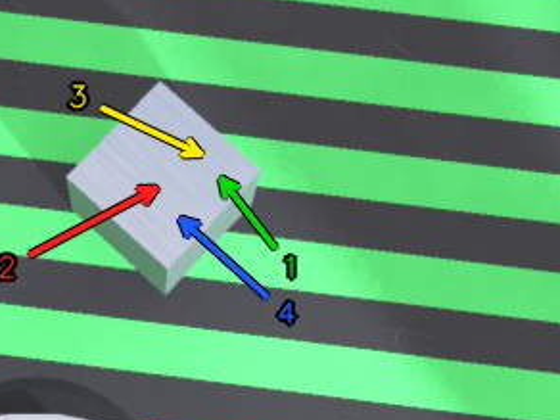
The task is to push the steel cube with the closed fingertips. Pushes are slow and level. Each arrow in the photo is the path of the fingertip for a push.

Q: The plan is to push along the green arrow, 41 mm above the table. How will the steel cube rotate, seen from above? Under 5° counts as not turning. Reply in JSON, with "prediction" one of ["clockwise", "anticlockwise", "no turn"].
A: {"prediction": "anticlockwise"}
